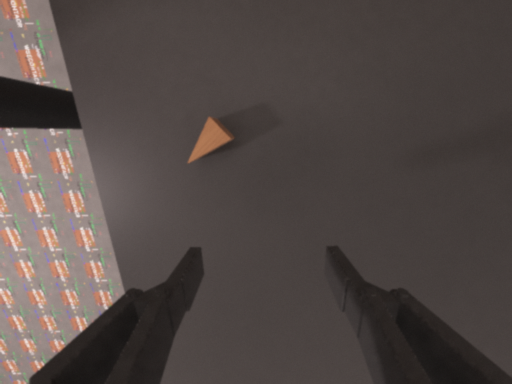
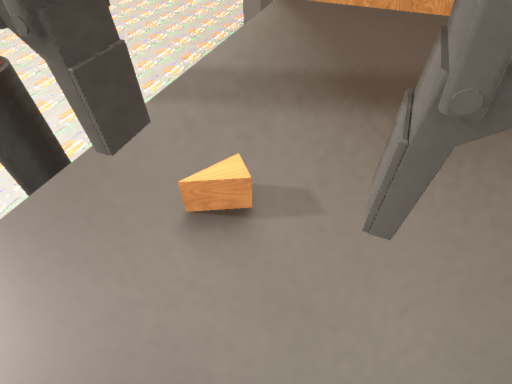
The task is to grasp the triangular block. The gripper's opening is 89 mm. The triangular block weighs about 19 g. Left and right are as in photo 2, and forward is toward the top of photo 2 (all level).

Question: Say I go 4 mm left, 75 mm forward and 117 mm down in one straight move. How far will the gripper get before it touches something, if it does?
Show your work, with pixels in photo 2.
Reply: Path of the gripper's tip: [237, 167] to [245, 211]
Height above the table: 129 mm to 12 mm
After 111 mm, a finger hits the triangular block at [196, 181].
Answer: About 111 mm
